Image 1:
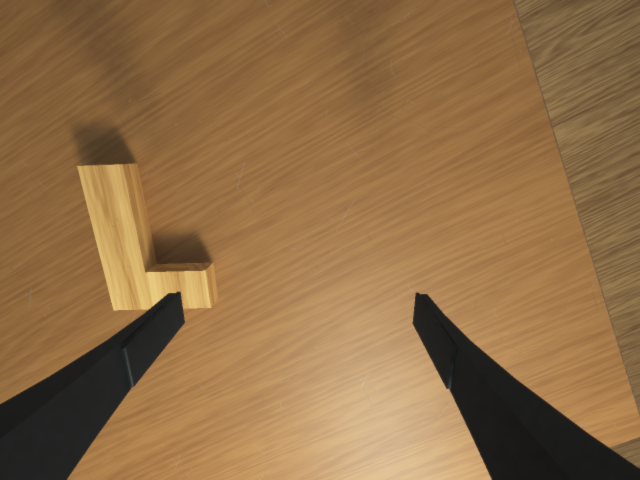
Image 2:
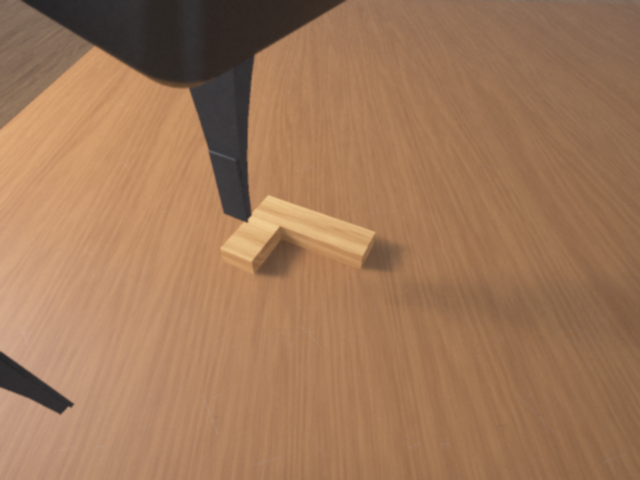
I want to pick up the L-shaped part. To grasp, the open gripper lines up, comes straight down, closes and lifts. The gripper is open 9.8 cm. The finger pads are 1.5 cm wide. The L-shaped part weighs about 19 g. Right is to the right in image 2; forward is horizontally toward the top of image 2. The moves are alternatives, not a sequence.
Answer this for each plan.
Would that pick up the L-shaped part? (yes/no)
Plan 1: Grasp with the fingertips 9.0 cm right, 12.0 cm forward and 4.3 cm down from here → no
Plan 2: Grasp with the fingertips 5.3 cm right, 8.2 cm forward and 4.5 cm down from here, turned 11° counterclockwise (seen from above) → yes
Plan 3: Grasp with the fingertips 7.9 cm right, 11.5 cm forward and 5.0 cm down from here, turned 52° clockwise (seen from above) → no
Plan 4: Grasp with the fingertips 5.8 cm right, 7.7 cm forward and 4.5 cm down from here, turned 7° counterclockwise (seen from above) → yes
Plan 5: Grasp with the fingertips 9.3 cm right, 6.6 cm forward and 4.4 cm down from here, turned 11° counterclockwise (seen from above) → yes
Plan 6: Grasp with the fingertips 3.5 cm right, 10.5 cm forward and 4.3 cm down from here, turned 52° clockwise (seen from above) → no
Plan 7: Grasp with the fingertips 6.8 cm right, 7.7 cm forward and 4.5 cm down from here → yes
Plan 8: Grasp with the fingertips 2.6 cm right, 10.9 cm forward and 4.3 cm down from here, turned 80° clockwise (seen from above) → no
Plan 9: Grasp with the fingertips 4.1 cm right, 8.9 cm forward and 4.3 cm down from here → yes
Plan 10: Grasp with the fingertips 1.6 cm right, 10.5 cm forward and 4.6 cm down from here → no
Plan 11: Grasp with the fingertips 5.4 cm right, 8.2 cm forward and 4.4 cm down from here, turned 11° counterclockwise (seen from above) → yes
